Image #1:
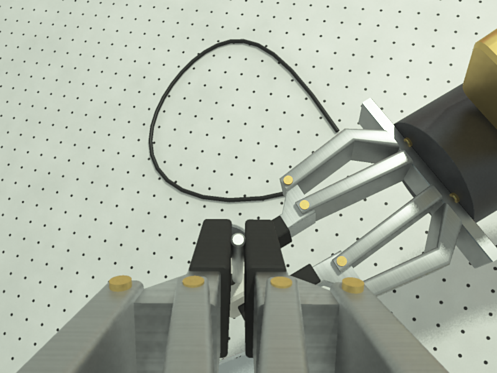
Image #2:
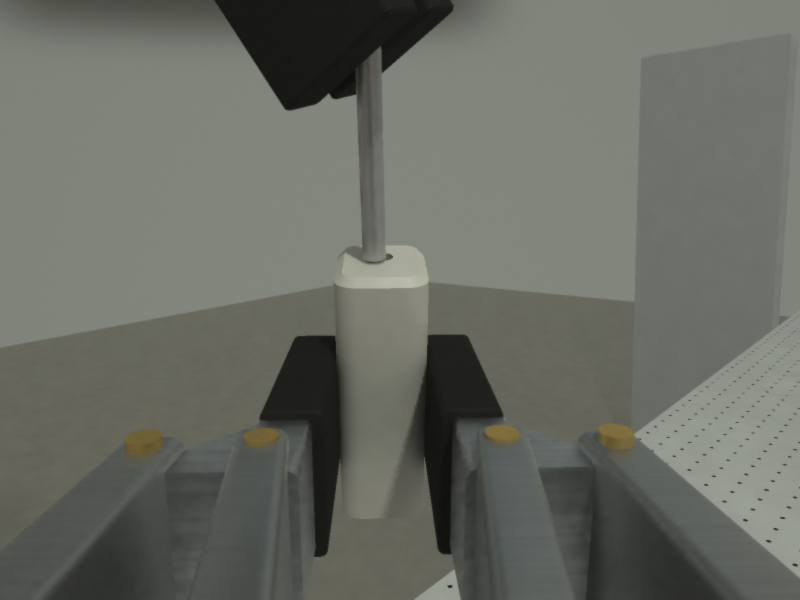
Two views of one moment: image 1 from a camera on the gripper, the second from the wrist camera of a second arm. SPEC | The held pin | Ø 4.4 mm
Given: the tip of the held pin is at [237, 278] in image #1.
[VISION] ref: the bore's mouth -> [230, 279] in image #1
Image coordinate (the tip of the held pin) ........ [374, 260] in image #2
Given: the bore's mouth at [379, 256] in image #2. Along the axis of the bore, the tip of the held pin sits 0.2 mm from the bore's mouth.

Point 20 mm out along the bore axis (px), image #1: [227, 269]
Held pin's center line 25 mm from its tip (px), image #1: [237, 264]
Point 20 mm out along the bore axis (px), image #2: [379, 152]
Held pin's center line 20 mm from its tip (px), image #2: [371, 154]
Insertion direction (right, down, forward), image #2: [-0.01, 0.93, 0.38]
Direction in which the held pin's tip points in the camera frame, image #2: [0.01, 0.90, 0.43]
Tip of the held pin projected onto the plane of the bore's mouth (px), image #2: [374, 261]
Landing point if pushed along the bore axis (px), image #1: [237, 278]
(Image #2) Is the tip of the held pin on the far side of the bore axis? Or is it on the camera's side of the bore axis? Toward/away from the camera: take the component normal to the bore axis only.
Camera's side
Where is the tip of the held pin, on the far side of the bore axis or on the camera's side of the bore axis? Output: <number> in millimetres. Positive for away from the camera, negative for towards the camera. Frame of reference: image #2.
-2.7
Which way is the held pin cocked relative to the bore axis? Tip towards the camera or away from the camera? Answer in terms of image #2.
Away
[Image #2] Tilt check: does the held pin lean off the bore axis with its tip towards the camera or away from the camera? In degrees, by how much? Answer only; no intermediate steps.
3° away
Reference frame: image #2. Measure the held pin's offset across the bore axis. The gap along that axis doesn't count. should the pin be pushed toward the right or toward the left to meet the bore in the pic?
toward the right
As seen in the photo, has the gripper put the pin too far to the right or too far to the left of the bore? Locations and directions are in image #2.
It has put it too far to the left.
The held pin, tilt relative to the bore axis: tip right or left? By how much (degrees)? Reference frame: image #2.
1° right
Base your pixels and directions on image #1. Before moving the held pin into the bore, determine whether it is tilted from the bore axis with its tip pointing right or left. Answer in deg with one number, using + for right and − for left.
-3
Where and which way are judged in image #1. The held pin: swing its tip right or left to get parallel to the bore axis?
Right
